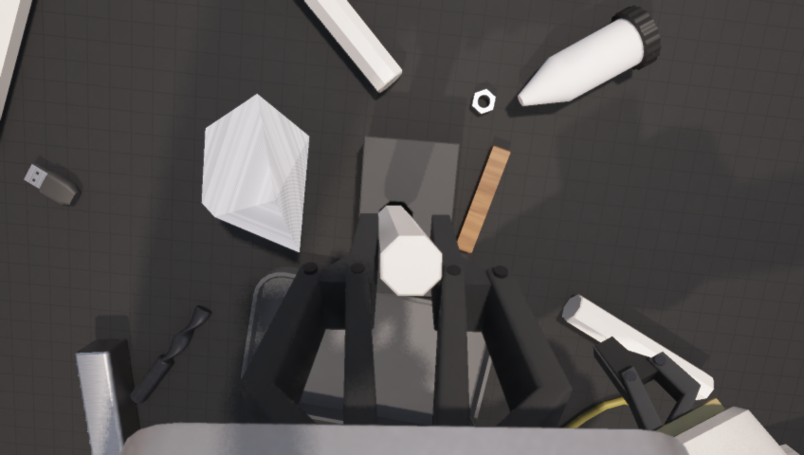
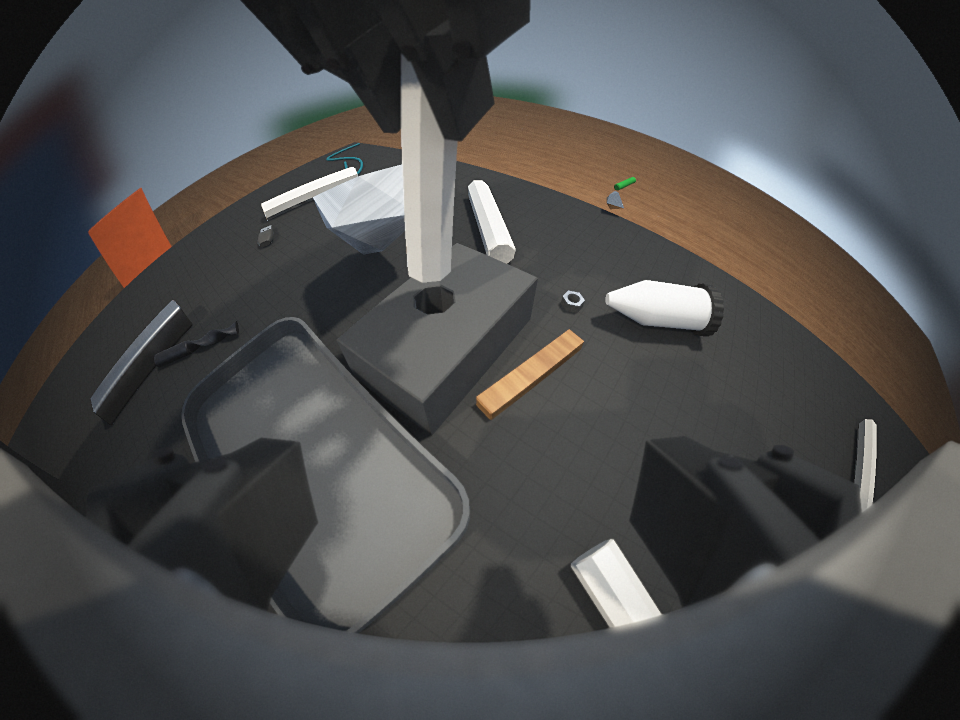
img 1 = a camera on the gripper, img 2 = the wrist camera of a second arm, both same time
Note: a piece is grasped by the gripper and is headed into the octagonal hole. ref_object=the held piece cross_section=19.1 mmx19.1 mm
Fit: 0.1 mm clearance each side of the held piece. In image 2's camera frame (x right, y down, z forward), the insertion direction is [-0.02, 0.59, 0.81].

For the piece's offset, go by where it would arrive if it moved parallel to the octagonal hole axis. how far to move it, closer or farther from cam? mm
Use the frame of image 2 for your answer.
closer, 1.0 mm
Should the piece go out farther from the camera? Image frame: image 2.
No
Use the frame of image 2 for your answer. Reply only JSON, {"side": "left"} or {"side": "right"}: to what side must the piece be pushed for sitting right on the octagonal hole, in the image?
{"side": "right"}
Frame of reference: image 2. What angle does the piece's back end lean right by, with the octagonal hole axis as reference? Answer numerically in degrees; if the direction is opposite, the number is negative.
4
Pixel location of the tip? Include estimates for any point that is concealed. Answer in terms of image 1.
[393, 222]
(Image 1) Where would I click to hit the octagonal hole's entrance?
[395, 218]
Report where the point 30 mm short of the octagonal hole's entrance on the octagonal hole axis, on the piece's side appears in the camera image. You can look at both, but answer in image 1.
[395, 226]
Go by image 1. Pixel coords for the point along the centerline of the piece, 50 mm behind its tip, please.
[398, 236]
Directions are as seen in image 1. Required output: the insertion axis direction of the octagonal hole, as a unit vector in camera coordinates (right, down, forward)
[-0.01, -0.17, 0.99]
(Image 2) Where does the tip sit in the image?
[428, 269]
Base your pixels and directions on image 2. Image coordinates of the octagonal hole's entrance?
[434, 298]
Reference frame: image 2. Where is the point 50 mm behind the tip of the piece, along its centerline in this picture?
[428, 168]
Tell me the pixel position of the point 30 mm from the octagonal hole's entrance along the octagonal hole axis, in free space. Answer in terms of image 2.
[428, 249]
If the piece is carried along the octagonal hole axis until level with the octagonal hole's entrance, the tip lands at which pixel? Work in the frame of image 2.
[432, 297]
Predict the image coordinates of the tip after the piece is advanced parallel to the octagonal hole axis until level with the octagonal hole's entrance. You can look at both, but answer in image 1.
[393, 217]
